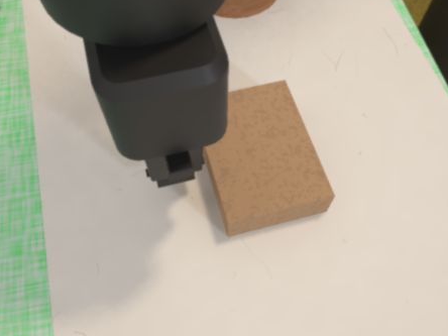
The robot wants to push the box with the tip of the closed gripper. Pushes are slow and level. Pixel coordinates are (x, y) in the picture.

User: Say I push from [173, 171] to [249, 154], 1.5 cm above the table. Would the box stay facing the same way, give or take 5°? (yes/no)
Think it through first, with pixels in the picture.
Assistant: In the picture, it goes mostly right.
The center of mass is at [257, 154].
The push's line passes through the center of mass.
Pushing right, through the center of mass, slides it with almost no turn.
Answer: yes
